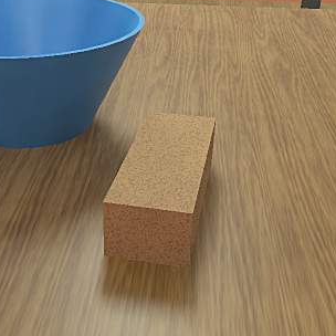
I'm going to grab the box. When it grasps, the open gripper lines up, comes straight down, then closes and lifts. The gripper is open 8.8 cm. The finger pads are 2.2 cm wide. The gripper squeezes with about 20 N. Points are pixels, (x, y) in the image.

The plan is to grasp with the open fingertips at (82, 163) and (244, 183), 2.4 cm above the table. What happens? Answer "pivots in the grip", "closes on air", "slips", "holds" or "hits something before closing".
holds
